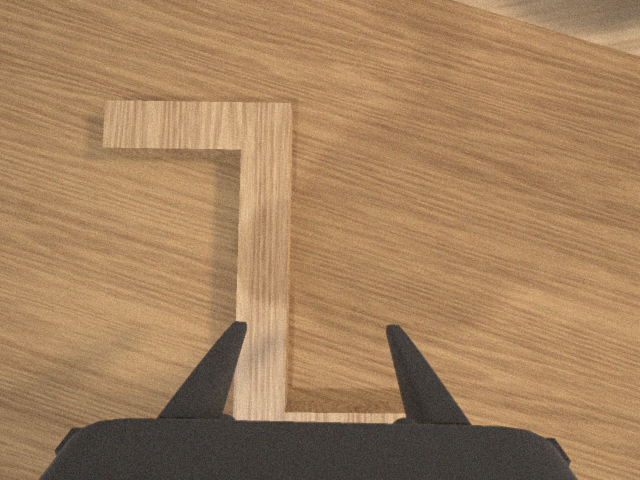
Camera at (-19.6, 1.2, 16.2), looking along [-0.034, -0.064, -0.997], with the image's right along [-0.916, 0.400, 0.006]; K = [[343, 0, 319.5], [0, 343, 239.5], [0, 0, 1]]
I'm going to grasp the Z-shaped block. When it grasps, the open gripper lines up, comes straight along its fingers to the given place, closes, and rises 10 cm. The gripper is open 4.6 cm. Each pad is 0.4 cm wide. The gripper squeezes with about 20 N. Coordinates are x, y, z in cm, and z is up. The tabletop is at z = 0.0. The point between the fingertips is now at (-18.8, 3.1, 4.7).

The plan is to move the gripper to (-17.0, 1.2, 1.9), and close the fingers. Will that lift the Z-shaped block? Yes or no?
No

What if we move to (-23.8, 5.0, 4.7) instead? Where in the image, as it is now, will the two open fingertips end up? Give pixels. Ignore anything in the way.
(409, 319) and (547, 322)

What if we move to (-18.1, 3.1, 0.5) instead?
(251, 316) and (353, 318)
